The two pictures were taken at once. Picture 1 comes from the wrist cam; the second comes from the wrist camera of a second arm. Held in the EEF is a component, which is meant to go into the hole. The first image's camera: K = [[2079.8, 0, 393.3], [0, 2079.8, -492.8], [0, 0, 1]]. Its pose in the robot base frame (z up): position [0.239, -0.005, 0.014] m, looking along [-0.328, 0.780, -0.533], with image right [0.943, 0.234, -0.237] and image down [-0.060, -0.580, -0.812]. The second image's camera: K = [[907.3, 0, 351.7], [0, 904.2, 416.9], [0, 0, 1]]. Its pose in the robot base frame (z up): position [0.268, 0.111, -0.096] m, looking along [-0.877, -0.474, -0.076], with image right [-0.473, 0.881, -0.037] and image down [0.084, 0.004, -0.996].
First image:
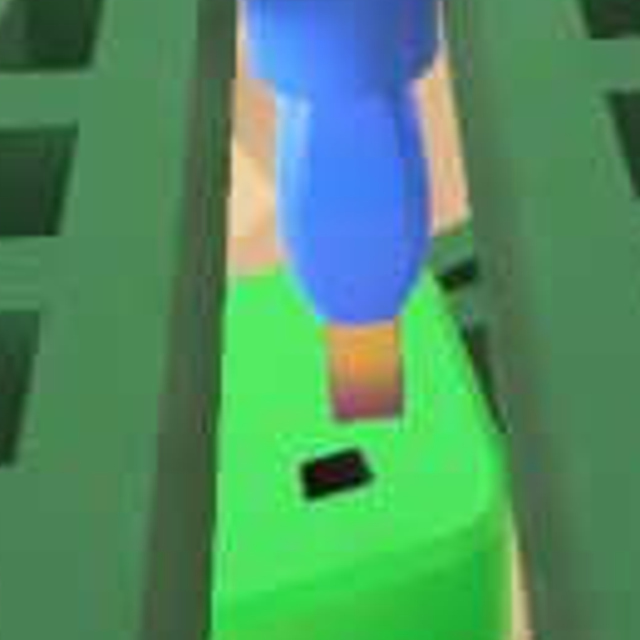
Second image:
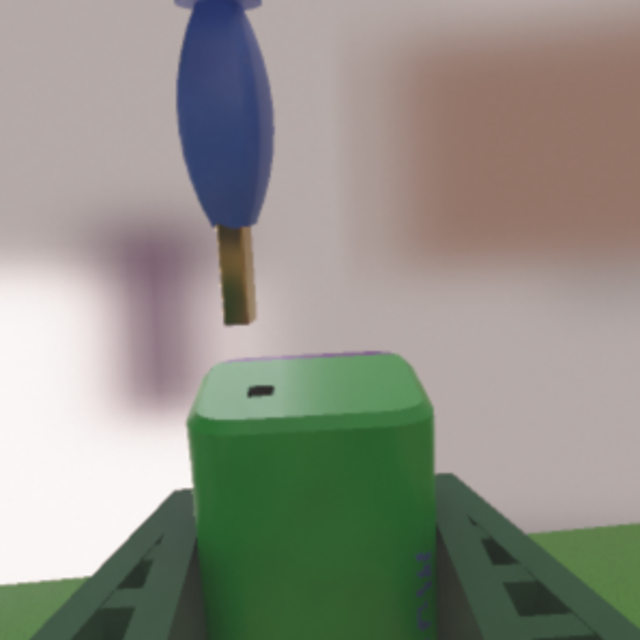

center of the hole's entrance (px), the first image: (335, 473)
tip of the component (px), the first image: (367, 403)
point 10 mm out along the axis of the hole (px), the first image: (329, 366)
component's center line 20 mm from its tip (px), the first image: (351, 164)
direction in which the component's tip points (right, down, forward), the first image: [0.04, 0.86, 0.50]
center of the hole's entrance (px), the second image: (260, 391)
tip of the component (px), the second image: (241, 322)
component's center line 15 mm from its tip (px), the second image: (229, 162)
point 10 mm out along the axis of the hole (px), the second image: (253, 293)
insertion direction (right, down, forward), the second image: [0.04, 0.95, 0.29]
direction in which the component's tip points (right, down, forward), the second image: [0.04, 0.96, 0.28]
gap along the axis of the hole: 8 mm
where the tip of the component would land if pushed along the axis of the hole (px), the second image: (247, 396)
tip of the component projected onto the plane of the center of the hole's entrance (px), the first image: (370, 483)

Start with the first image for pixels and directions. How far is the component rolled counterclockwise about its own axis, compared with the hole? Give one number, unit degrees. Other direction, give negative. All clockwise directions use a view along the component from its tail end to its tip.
-12

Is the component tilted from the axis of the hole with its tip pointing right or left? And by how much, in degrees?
1° right

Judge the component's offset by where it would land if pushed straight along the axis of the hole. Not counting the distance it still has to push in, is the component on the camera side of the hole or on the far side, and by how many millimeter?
On the camera side, 1 mm.

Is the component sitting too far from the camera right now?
No

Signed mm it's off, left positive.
-2 mm

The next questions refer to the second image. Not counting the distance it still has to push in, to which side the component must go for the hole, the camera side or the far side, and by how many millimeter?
To the far side, 2 mm.

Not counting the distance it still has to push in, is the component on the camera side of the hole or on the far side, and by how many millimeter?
On the camera side, 2 mm.
